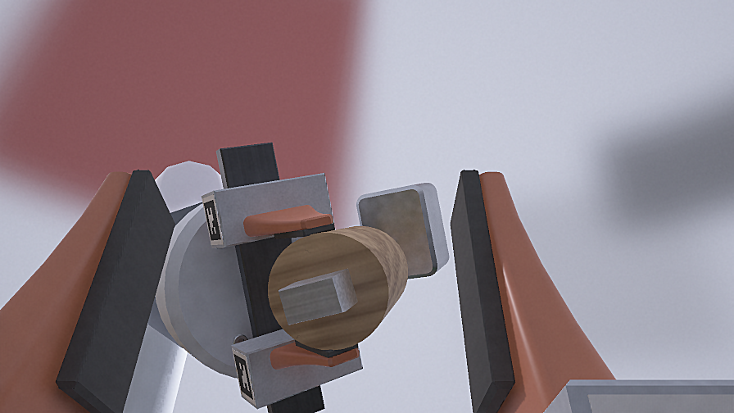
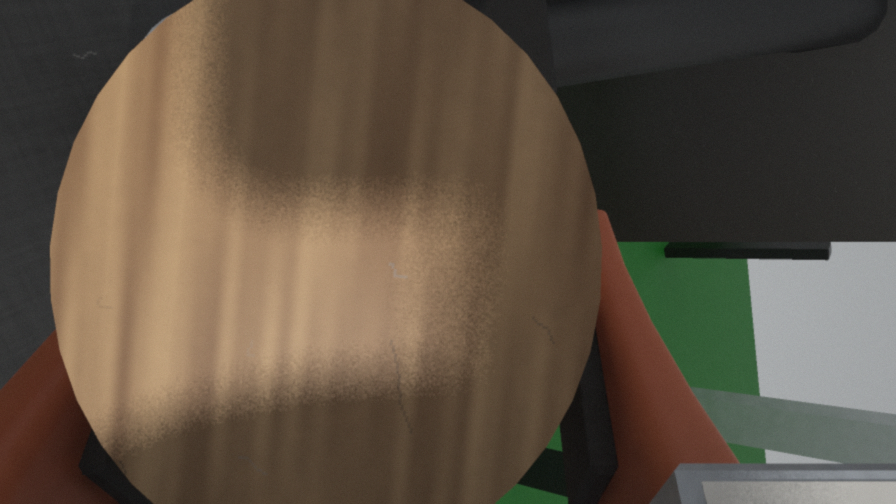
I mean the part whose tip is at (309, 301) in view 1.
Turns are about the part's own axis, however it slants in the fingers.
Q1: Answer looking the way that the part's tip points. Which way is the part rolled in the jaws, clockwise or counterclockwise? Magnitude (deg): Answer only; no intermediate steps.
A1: 6° clockwise
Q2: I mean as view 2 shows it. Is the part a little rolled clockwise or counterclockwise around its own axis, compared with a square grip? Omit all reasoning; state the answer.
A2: Clockwise
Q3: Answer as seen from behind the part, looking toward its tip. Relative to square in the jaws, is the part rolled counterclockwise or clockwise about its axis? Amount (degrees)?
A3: 6° clockwise
